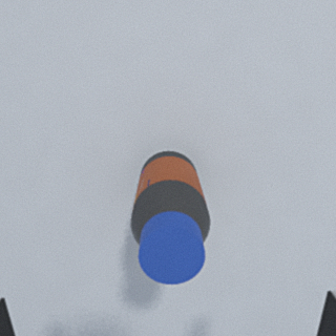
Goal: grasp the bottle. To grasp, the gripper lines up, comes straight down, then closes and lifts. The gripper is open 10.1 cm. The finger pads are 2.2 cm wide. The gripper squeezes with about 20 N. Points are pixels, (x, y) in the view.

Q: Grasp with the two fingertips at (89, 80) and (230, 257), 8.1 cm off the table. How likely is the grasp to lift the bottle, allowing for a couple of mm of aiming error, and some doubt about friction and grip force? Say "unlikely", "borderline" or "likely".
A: borderline
